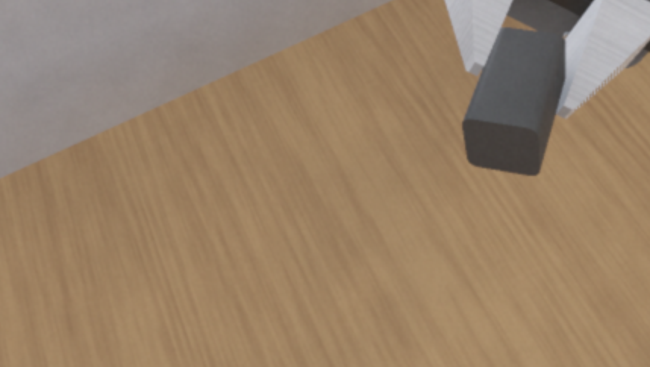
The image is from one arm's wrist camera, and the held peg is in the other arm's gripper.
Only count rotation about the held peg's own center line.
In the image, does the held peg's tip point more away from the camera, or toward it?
toward
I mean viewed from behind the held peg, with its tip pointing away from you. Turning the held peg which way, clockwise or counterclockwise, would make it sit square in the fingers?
counterclockwise
